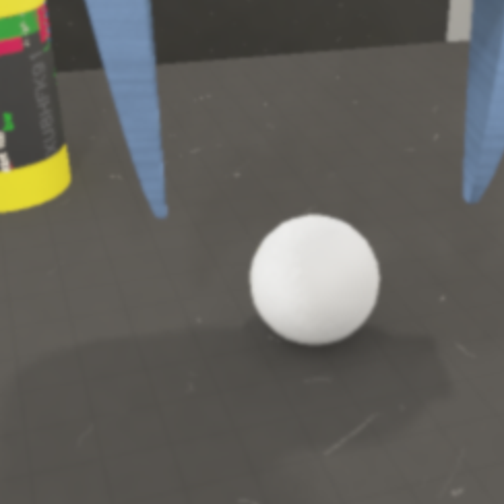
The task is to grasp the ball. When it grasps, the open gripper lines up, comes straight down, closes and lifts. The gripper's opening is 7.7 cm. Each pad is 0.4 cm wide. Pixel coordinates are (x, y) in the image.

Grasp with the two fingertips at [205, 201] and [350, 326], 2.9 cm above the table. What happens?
It slips out as the fingers close.
